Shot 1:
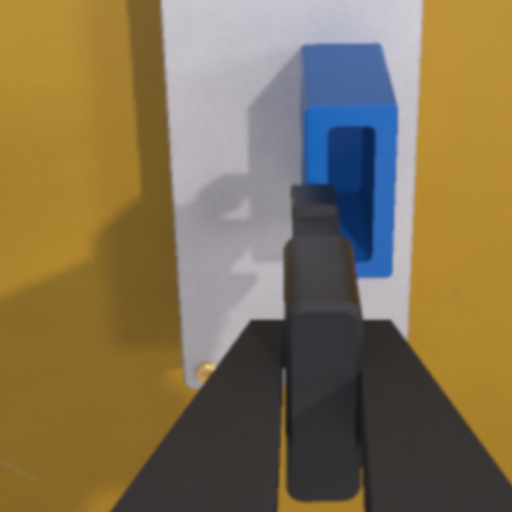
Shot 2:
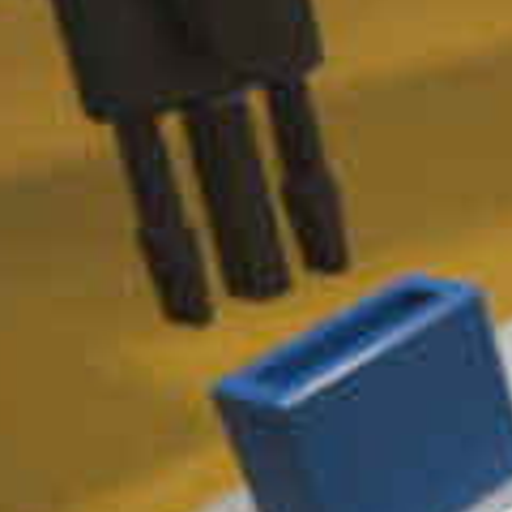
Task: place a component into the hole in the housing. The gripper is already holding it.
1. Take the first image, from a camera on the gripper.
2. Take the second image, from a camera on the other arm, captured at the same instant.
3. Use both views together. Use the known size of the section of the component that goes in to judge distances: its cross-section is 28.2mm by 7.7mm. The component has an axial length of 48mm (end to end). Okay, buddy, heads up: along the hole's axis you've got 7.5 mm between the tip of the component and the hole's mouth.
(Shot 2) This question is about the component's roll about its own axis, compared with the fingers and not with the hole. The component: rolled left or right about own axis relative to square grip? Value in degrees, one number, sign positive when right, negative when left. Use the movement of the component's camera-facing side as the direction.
0
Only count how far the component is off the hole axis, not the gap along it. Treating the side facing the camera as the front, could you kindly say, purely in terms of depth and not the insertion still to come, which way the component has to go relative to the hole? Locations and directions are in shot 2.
Toward the front
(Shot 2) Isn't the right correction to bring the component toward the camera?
Yes
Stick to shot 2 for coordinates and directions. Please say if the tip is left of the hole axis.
yes
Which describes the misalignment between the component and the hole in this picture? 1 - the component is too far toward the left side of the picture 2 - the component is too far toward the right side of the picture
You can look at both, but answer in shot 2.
1
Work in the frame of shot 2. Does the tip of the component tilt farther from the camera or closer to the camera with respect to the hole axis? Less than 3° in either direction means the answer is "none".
closer
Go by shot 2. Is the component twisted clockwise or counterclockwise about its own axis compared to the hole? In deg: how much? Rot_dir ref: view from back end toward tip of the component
0°
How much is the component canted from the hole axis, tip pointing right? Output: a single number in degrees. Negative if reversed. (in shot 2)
-6
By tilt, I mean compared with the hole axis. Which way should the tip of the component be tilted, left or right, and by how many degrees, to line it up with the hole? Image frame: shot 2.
Right, 6 degrees
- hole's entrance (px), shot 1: (350, 196)
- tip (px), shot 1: (312, 249)
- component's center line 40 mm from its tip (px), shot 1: (321, 377)
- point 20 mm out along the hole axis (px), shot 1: (359, 259)
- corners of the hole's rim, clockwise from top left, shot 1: (327, 126), (376, 125), (372, 262), (326, 263)
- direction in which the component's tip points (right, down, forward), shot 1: [-0.04, -0.30, 0.95]
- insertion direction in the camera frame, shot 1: [-0.05, -0.41, 0.91]
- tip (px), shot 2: (260, 295)
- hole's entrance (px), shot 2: (346, 335)
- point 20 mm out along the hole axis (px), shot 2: (298, 192)
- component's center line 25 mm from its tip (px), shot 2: (211, 102)
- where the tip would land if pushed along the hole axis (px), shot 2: (279, 347)
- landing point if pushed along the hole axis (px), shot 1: (310, 226)
